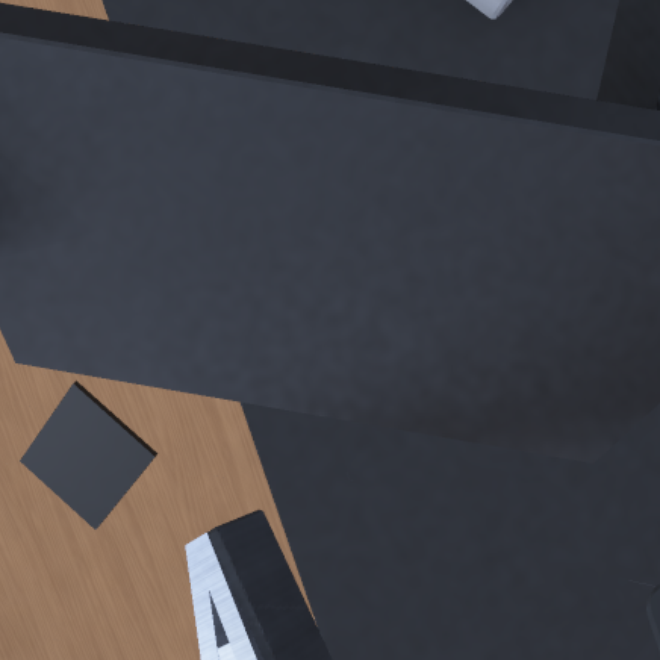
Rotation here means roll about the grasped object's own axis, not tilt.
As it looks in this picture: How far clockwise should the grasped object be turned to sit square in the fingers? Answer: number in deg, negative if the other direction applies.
-10

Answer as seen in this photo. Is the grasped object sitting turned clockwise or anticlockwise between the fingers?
Clockwise
